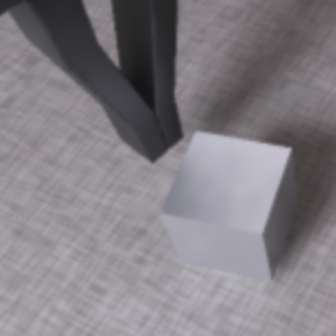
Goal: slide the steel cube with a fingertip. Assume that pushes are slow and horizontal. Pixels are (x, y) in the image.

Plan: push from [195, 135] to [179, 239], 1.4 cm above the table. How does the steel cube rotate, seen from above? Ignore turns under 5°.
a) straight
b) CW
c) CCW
c
